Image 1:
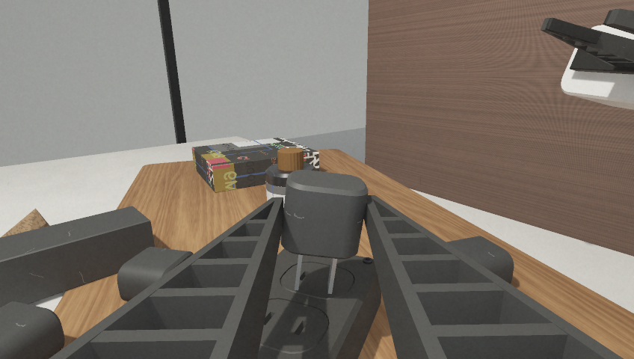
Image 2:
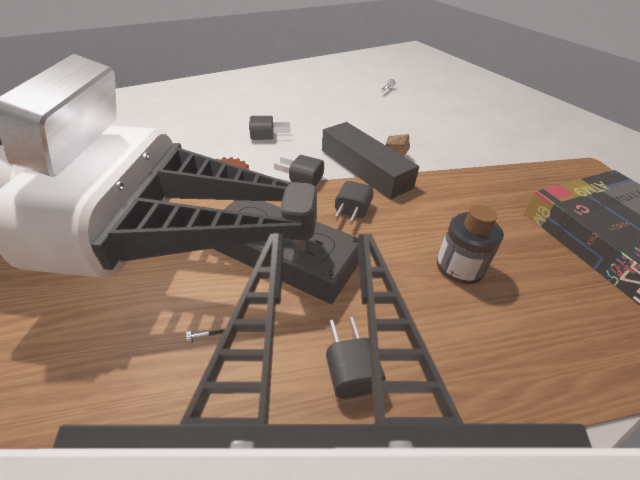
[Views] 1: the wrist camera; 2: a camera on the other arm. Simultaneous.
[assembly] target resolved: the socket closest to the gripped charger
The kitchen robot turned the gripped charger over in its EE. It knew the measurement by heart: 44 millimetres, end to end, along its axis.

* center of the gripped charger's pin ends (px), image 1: (313, 287)
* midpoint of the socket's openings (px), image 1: (317, 278)
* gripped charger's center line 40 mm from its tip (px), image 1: (326, 190)
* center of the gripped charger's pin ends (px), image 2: (301, 242)
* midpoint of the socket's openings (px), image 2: (314, 247)
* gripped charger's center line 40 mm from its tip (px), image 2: (299, 201)
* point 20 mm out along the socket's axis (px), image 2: (315, 226)
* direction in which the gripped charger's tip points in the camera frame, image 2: [0.00, 0.63, 0.78]
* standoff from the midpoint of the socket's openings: 2.1 mm
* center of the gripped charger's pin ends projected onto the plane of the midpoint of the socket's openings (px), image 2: (301, 244)
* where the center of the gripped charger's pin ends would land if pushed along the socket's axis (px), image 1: (313, 292)
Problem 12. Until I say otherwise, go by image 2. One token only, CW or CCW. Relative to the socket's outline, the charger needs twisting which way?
CW
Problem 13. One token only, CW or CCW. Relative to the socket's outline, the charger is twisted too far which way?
CCW
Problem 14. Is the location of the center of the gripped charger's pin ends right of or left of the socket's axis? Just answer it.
left
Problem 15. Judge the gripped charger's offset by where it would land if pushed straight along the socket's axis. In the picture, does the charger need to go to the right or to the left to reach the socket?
It needs to go to the right.
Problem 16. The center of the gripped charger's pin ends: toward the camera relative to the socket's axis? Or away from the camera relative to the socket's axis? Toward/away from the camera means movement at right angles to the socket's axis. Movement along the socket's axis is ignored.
away
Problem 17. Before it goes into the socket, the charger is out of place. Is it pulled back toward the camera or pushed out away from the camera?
Pushed out
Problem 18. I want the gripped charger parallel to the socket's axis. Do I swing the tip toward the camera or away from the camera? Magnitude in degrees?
toward, 8°
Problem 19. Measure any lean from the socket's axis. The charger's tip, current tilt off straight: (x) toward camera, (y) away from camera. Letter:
y
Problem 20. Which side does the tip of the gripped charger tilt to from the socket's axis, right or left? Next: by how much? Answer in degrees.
right, 2°
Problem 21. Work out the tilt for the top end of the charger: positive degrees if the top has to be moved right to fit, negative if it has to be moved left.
+2°
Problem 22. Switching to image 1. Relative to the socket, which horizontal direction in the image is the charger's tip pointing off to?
Left
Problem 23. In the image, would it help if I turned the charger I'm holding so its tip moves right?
Yes
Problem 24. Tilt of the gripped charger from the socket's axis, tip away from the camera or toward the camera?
away
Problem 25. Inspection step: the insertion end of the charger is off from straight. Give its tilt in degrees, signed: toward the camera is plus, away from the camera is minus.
-2°
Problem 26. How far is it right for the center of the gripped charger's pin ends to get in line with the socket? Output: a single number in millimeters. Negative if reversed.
1.7
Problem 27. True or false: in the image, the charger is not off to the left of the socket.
False
